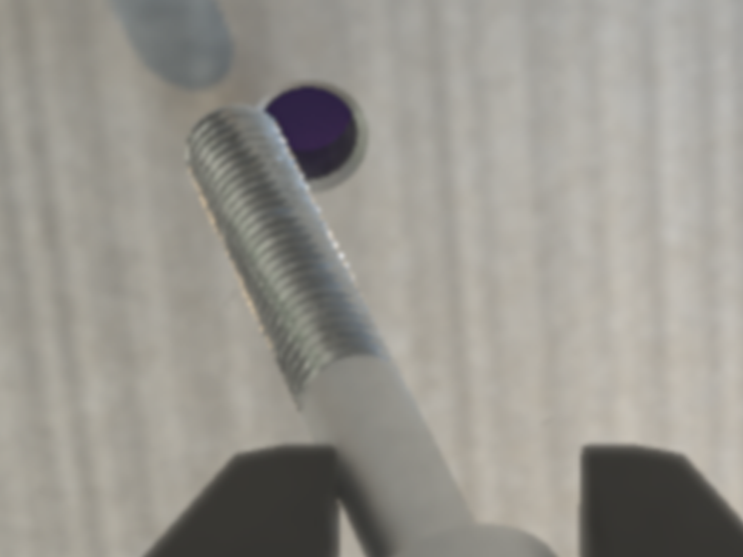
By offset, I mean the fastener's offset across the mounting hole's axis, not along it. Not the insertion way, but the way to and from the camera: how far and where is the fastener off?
1.1 mm too close to the camera

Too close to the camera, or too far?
Too close.

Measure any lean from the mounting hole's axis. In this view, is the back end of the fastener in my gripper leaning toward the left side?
No

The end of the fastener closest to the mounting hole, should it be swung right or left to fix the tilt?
It should be swung right.

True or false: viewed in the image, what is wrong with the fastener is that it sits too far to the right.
False

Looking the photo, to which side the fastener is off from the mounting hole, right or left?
Left

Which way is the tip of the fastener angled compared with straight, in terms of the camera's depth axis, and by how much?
Toward the camera, 11°

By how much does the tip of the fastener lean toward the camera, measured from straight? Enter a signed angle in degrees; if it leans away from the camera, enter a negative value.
11°

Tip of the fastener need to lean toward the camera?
No
